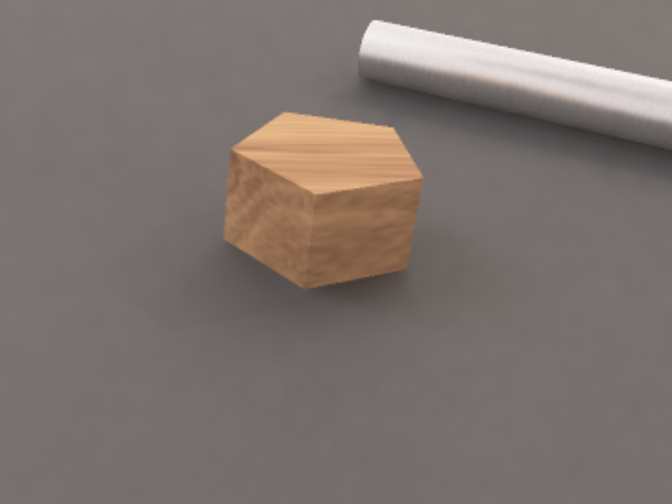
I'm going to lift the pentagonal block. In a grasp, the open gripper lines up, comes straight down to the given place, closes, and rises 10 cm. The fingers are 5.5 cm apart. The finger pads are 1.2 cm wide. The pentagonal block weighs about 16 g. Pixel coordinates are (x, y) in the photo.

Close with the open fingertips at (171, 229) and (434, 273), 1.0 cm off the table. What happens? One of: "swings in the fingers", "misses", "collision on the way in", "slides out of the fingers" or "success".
slides out of the fingers
